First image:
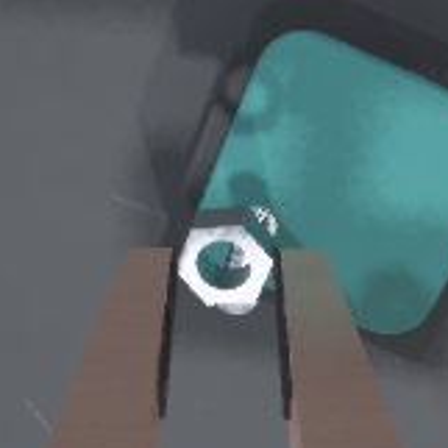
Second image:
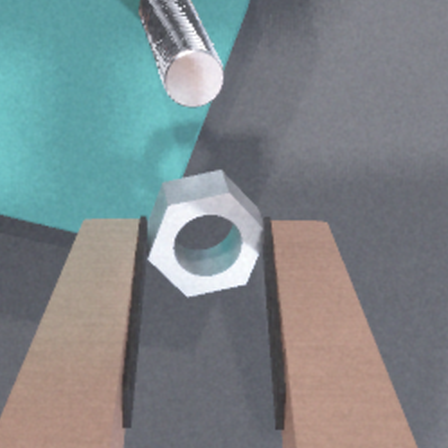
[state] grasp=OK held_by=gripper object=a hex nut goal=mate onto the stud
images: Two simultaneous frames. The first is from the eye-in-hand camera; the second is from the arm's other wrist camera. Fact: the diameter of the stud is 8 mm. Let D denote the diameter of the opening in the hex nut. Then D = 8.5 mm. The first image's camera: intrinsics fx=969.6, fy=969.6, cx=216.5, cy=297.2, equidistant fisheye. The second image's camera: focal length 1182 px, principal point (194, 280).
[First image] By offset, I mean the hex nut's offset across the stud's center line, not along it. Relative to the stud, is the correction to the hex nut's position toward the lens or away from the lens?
Away from the lens
